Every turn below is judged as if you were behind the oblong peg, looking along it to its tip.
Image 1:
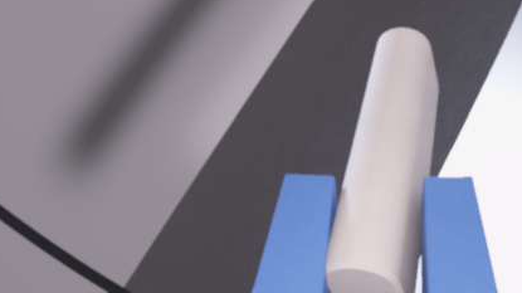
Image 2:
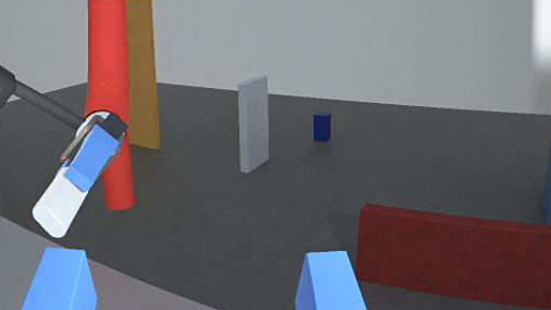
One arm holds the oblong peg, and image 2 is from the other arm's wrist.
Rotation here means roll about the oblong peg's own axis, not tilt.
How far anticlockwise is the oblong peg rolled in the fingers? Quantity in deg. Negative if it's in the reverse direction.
11
